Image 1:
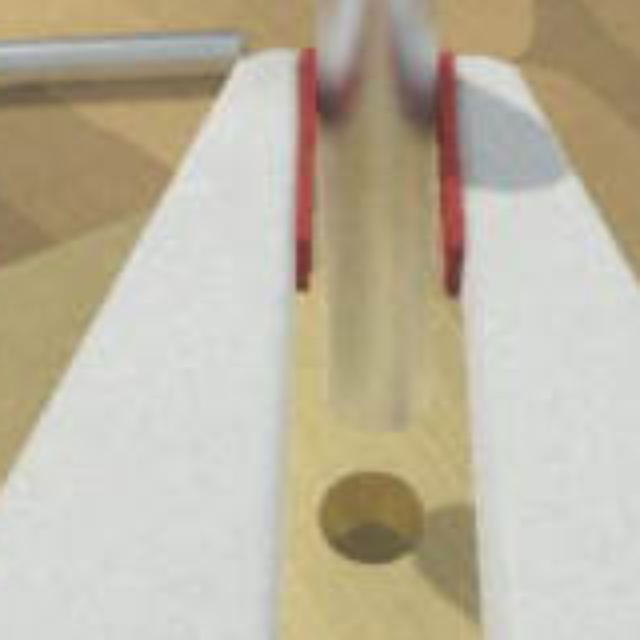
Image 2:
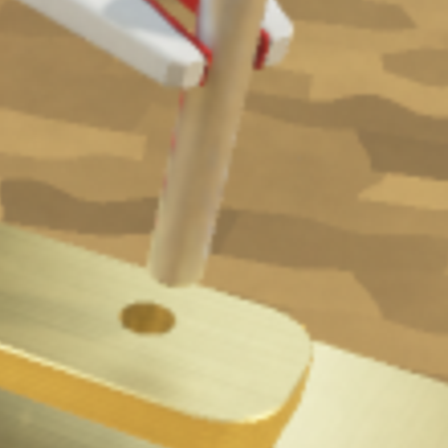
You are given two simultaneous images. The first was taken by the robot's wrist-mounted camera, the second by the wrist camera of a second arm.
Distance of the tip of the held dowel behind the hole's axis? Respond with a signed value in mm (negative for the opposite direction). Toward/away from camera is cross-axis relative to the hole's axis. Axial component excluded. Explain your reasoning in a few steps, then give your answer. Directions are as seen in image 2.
Image 2: tip at (173, 274), hole at (147, 318)
Image 1: tip at (377, 397), hole at (371, 516)
Let g be the gap along the axis, d the offset away from image 2's camera, and s the offset to the right in image 2
s ≈ 2.7 mm
In image 2 it looks 6.6 mm out along the axis: 0.82 g + 0.57 d = 6.6
In image 1 it looks 9.1 mm out along the axis: 0.54 g - 0.67 d + 0.51 s = 9.1
Solving: g = 10.3 mm, d = -3.2 mm
Final answer: -3.2
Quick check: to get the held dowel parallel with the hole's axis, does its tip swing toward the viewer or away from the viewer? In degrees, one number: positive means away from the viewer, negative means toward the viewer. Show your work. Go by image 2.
Tip at (173, 274)
30 mm back along its center line: (218, 72)
If it were straight, that would be at (208, 73)
The difference has a component of 2.0 px away from the viewer
At about 3.62 px/mm, that's 2.0 / 3.62 = 0.6 mm
Its top leans asin(0.6 / 30) = 1° that way, so its tip points toward the viewer
Final answer: 1
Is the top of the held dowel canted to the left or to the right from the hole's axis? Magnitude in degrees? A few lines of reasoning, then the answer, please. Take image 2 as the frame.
Tip at (173, 274)
30 mm back along its center line: (218, 72)
If it were straight, that would be at (208, 73)
The difference has a component of 9.1 px to the right
At about 7.88 px/mm, that's 9.1 / 7.88 = 1.2 mm
Its top leans asin(1.2 / 30) = 2° that way, so its tip points to the left
Final answer: right, 2 degrees
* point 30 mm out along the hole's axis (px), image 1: (388, 276)
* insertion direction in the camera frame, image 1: [-0.02, 0.76, 0.65]
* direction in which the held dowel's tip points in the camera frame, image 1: [0.02, 0.77, 0.64]
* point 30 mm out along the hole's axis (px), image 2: (177, 133)
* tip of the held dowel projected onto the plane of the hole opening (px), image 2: (163, 333)
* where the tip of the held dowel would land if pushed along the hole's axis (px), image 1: (372, 472)
